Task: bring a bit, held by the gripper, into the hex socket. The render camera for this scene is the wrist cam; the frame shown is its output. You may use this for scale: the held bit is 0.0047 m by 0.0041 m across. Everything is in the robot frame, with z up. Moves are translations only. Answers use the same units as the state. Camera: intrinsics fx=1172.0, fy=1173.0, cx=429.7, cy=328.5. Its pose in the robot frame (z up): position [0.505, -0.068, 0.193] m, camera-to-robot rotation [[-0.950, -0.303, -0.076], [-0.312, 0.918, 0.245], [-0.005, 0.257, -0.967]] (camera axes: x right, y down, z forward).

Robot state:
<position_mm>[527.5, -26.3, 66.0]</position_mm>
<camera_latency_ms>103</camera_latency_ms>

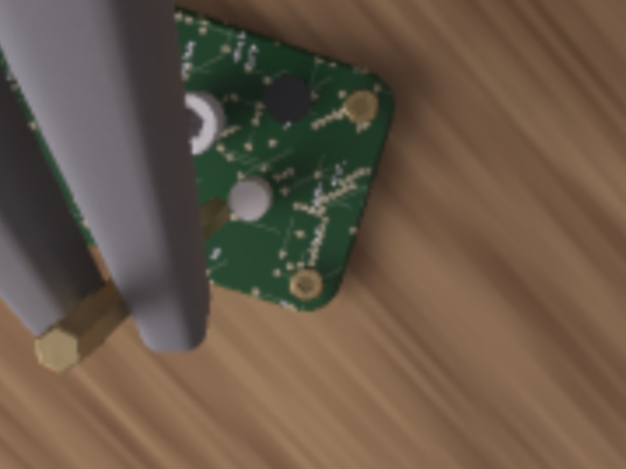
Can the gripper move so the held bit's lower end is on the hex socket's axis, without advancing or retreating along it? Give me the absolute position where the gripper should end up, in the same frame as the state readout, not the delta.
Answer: [535.5, -37.8, 66.0]
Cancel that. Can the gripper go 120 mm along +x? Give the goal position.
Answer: [647.5, -26.3, 66.0]
